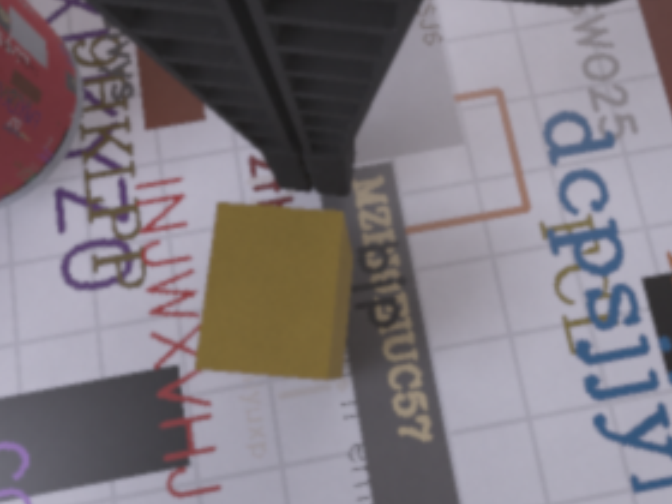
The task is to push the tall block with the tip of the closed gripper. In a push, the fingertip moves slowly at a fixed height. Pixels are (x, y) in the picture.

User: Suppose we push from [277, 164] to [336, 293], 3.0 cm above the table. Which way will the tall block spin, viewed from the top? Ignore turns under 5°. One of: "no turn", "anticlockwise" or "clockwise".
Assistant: clockwise
